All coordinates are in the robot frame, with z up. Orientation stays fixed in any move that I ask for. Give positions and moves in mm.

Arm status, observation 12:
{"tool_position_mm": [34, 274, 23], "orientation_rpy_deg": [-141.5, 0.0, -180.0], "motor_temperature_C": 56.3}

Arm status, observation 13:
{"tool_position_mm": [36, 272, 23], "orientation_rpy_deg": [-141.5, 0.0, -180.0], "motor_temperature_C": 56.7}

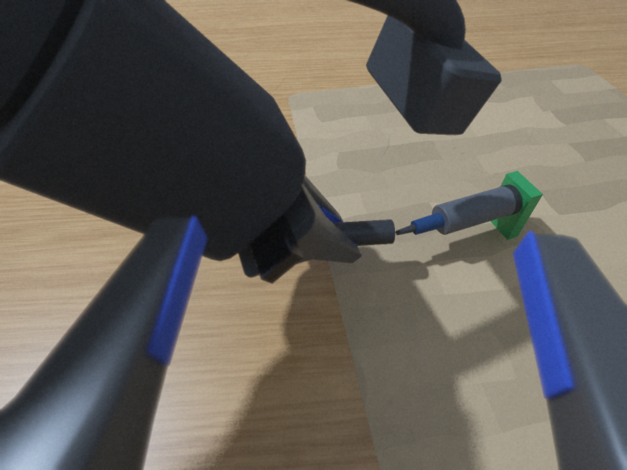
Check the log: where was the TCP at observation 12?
[34, 274, 23]
